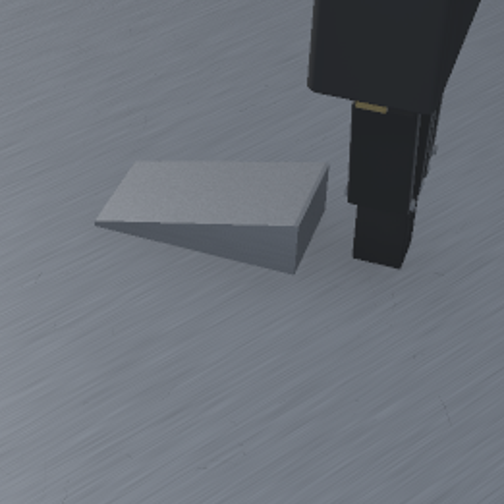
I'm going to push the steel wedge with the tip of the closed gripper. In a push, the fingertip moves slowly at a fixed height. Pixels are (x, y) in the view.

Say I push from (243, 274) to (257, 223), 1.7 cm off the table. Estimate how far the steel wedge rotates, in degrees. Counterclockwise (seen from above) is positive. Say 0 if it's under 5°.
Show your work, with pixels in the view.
In the view, it goes mostly up.
The center of mass is at (237, 208). Projected to the push's height, it's at (238, 194).
The push's line passes right of the center of mass.
Pushing up, right of the center of mass, turns it counterclockwise.
Answer: 8
